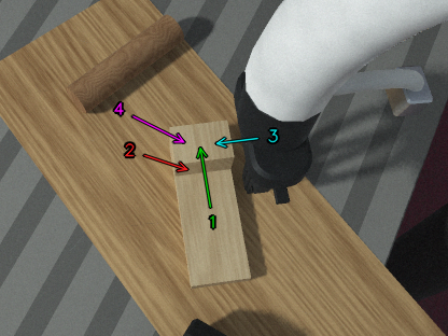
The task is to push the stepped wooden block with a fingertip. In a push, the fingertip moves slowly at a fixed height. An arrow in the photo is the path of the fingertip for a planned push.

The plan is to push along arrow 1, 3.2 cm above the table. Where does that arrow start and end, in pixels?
From (210, 207) to (200, 148)

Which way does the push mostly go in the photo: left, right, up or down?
up

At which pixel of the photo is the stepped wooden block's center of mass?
(205, 185)

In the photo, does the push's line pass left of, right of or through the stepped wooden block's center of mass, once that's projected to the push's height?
Through it

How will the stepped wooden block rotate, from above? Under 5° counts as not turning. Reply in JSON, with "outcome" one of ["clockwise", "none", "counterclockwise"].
{"outcome": "none"}
